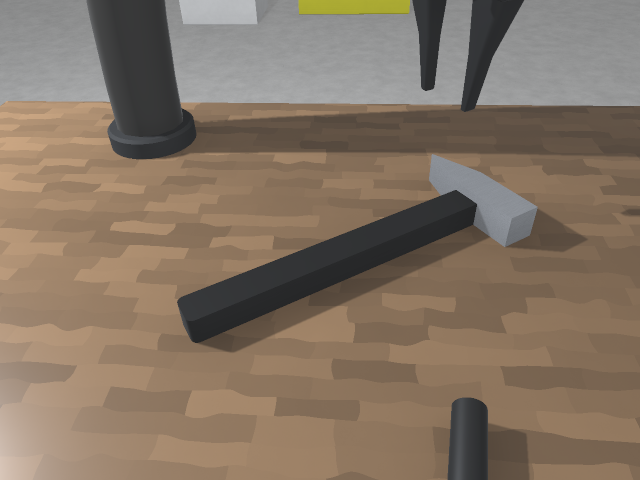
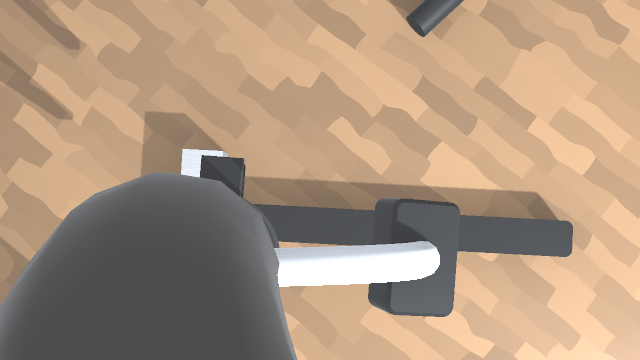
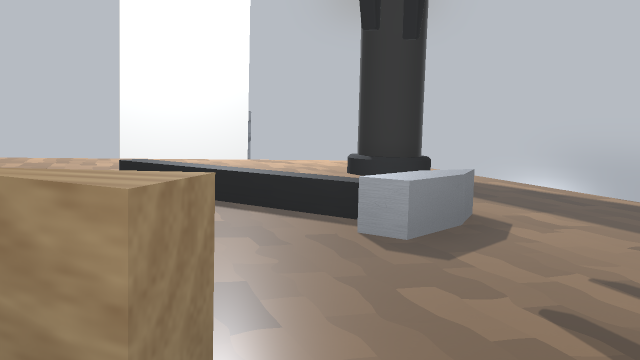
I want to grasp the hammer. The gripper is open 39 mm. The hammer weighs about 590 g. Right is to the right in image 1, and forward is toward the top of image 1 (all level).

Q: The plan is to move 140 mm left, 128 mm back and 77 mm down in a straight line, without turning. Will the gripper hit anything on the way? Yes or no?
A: No
